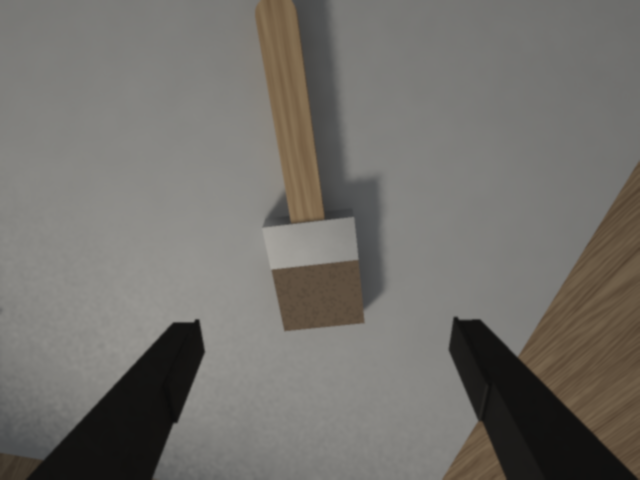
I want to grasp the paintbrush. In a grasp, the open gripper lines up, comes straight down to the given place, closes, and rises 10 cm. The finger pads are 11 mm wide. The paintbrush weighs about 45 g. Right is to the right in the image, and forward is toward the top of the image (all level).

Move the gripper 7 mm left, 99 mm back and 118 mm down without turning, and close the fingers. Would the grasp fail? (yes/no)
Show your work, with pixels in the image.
Open fingertips: [261, 340] and [363, 339]
Their height above the table: 9 mm
Way in: clear.
Between the pads: nothing. They close 4 mm to the side of it.
Answer: yes

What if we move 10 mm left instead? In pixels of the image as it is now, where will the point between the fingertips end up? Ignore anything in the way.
[287, 334]

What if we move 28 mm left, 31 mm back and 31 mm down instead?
[249, 347]

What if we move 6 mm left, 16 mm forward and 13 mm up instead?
[301, 313]

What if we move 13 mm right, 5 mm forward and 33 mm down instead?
[365, 259]
